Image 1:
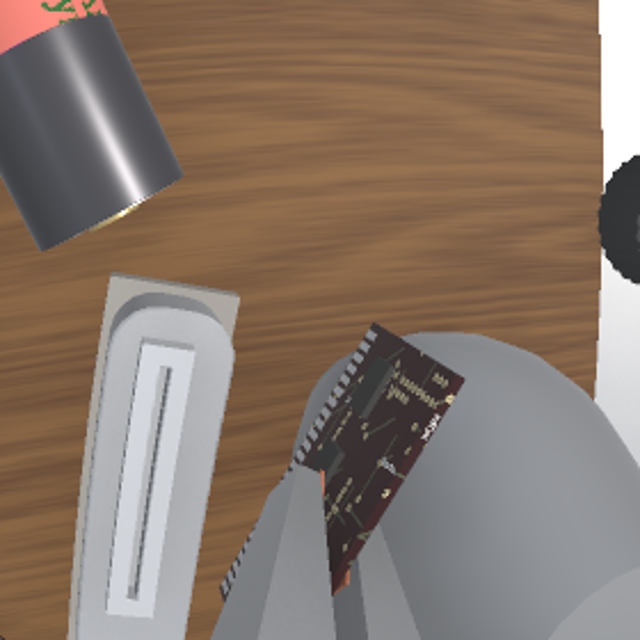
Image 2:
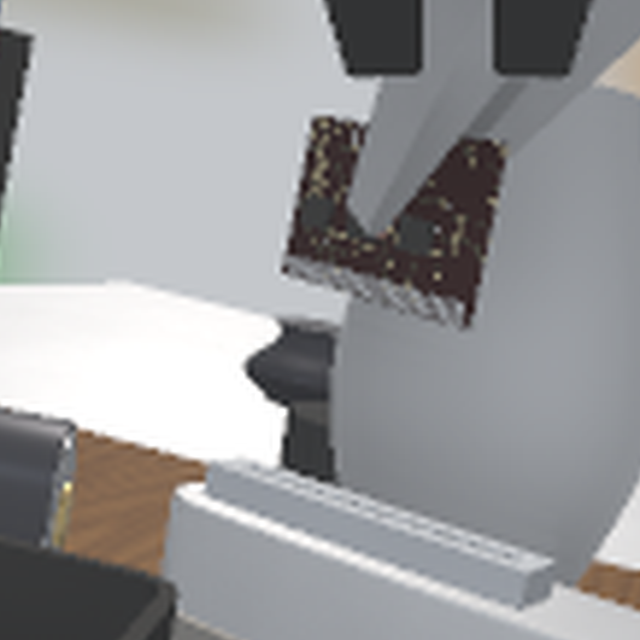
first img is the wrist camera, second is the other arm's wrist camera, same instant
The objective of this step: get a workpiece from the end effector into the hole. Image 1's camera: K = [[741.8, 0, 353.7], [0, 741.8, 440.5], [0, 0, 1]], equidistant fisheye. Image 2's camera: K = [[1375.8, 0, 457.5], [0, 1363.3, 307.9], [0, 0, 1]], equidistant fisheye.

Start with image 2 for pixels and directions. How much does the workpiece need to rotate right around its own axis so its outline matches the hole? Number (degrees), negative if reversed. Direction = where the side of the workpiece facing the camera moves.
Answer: 18
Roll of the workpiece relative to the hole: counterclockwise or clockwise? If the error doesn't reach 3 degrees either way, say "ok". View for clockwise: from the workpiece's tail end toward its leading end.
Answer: clockwise
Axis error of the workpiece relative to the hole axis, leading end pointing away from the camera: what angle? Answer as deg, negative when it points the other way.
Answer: -1
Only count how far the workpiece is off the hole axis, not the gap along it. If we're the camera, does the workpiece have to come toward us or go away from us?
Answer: toward us
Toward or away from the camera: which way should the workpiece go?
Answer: Toward the camera
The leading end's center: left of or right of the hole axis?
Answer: left
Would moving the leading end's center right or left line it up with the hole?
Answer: right
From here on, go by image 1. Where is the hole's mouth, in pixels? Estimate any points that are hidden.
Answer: [145, 491]
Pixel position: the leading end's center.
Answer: [296, 461]
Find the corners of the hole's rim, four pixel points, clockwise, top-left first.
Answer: [160, 368], [170, 370], [136, 599], [127, 598]
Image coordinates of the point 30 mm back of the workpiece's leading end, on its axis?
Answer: [352, 550]
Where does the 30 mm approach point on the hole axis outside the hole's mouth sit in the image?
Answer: [154, 565]
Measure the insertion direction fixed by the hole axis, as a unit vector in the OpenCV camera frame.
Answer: [-0.30, -0.35, 0.89]
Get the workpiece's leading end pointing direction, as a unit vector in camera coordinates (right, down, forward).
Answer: [-0.31, -0.35, 0.89]
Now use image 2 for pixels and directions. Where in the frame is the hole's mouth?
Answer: [374, 510]
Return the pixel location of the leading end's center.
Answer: [368, 299]
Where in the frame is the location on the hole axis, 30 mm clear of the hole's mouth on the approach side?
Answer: [410, 325]
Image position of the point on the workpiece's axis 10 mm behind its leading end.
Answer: [379, 243]
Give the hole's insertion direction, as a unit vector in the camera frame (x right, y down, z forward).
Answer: [-0.19, 0.98, 0.09]
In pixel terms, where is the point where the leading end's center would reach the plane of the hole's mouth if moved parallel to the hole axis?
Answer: [337, 463]
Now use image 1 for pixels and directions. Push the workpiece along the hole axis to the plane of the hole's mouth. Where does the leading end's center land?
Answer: [262, 405]
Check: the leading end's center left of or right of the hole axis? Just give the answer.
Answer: right
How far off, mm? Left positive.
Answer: -27.6 mm
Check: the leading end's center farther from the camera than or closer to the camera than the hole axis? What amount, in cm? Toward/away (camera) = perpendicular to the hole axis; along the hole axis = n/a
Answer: closer, 1.04 cm
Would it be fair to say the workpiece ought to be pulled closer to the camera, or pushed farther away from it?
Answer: pushed
